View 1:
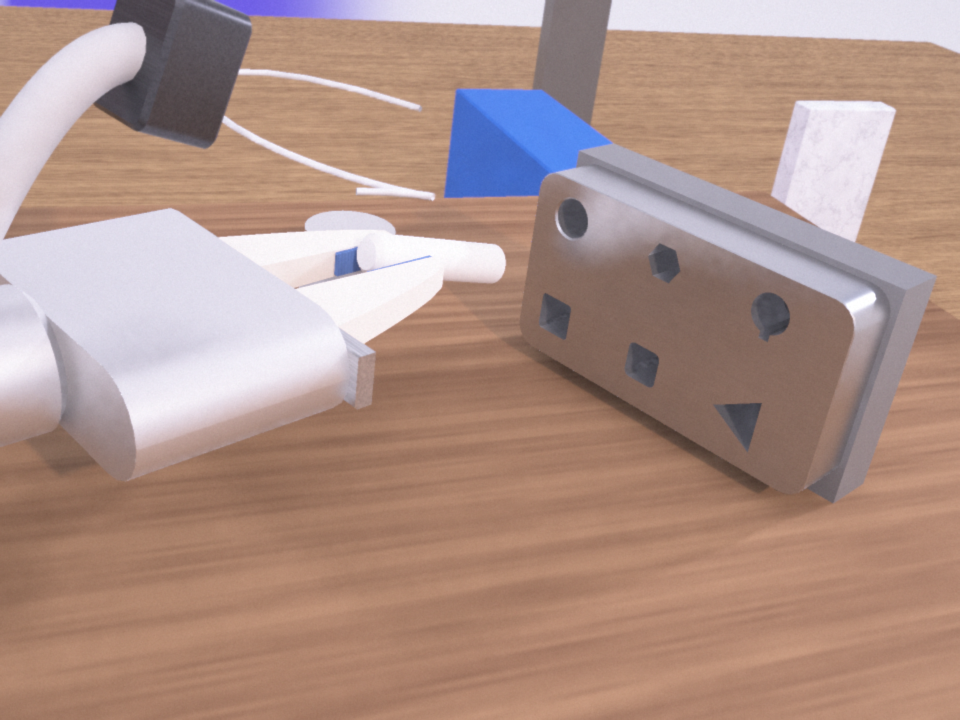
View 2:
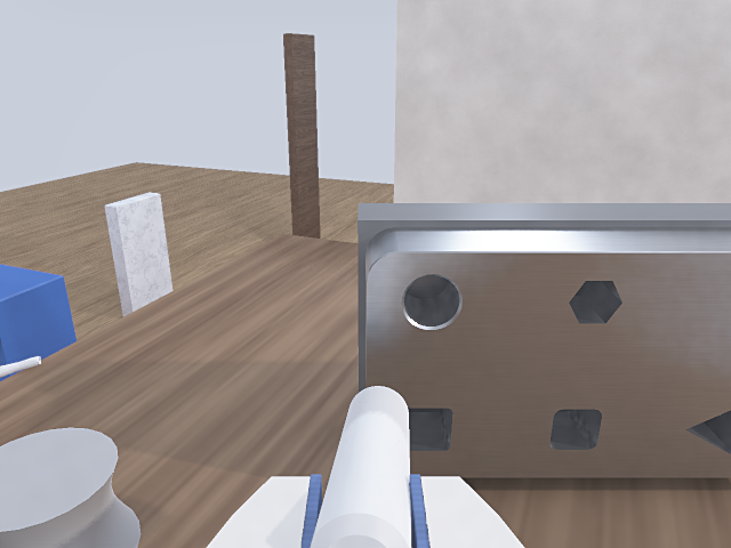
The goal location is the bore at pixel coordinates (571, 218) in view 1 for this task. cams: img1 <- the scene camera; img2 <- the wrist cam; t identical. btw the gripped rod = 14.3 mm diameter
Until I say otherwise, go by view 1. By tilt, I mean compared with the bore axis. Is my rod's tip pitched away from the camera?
Yes.
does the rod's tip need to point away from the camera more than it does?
no
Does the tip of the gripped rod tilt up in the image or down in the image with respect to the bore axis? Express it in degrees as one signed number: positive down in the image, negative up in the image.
14.2
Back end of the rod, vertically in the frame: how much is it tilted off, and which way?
14.2°, up
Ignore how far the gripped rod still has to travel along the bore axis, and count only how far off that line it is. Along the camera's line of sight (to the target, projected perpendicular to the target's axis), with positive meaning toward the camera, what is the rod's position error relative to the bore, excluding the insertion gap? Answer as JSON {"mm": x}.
{"mm": -22}
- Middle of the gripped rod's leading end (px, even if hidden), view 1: (495, 264)
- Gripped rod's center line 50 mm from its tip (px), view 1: (390, 256)
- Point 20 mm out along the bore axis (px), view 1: (533, 229)
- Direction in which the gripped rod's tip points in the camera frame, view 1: [0.71, -0.01, 0.70]
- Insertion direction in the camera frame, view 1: [0.72, -0.26, 0.64]
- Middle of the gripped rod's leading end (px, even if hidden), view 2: (378, 412)
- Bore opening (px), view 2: (432, 302)
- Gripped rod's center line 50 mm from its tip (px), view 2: (363, 529)
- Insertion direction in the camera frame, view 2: [0.00, -0.36, 0.93]
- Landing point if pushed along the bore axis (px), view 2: (377, 366)
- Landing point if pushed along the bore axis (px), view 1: (535, 252)
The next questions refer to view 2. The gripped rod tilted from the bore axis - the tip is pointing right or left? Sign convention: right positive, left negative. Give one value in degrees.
1.8
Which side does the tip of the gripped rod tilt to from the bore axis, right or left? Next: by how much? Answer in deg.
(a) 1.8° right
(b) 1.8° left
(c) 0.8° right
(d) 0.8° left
a
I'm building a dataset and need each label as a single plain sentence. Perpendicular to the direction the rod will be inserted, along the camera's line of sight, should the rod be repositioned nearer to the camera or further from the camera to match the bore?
It should be repositioned nearer to the camera.
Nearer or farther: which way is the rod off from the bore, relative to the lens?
Farther
